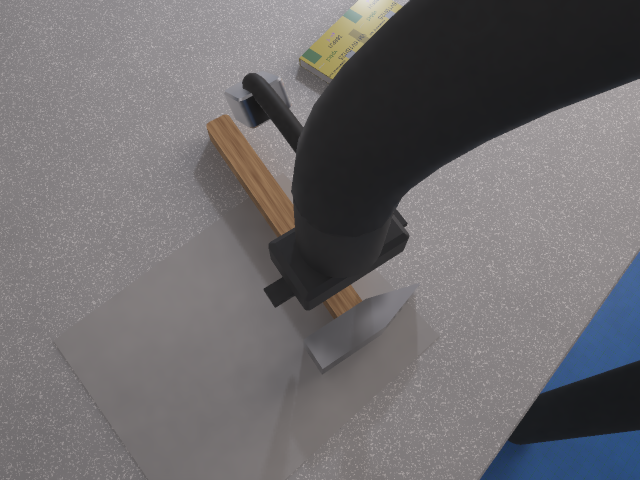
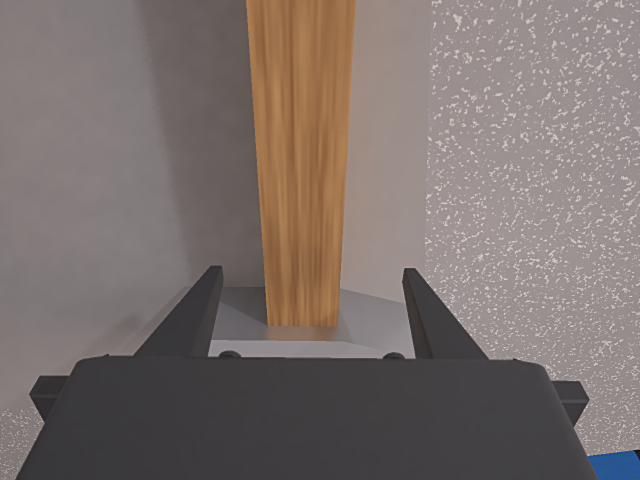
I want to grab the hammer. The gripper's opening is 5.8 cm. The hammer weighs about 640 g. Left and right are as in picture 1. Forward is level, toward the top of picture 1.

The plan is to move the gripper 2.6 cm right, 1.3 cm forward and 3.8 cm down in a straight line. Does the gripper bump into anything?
Yes
